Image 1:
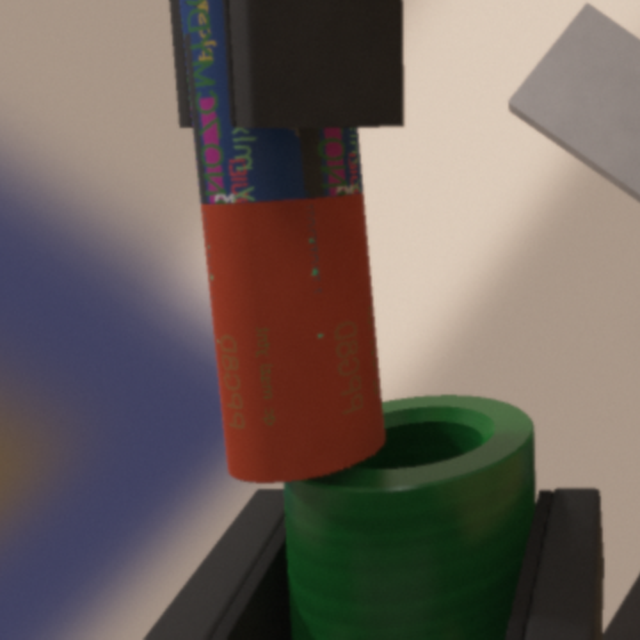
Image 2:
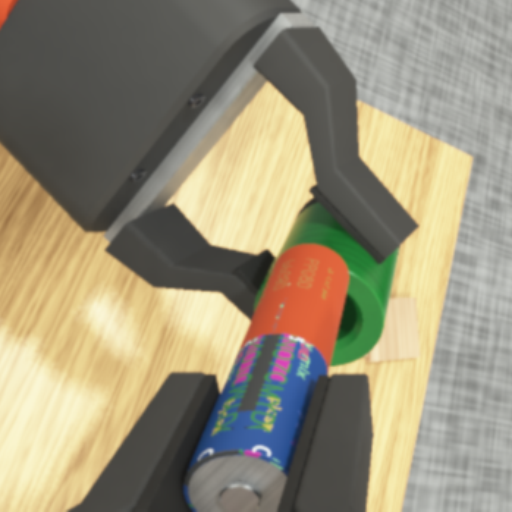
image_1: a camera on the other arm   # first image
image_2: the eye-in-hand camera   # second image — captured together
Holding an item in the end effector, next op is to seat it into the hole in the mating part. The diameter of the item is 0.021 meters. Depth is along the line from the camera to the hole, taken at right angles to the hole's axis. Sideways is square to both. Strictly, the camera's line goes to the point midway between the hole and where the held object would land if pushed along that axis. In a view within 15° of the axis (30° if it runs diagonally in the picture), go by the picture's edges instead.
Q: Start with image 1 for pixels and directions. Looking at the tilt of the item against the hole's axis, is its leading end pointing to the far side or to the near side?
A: near side

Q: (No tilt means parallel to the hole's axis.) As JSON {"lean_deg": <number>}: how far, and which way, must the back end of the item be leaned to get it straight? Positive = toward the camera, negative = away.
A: {"lean_deg": 3}

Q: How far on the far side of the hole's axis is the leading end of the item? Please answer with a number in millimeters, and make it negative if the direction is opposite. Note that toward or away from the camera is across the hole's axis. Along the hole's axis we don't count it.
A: -5.7

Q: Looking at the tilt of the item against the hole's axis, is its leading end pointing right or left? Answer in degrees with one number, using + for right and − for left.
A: 2

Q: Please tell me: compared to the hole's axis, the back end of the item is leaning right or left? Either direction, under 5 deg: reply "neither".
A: neither
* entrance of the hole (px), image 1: (414, 434)
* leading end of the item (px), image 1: (309, 454)
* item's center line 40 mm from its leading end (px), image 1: (284, 184)
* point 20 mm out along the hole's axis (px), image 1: (409, 313)
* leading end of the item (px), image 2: (311, 275)
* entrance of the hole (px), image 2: (319, 317)
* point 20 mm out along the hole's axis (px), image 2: (302, 366)
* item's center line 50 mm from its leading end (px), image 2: (268, 410)
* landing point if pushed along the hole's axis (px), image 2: (312, 272)
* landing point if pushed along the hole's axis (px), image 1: (310, 464)
